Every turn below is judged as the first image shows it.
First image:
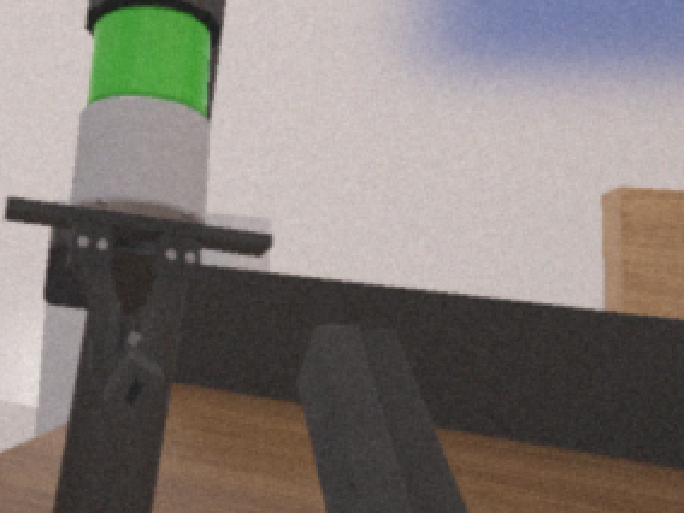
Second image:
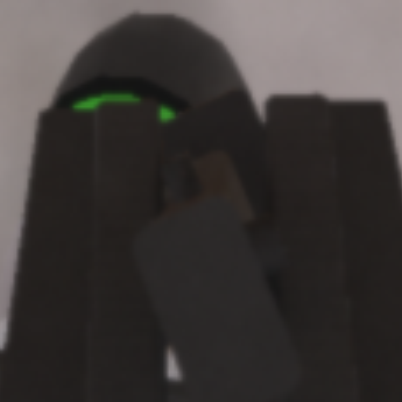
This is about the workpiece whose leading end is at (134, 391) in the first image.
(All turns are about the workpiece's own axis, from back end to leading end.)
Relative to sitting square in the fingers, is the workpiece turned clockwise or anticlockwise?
clockwise
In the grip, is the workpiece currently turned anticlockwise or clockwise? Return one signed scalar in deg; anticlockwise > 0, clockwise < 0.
-22
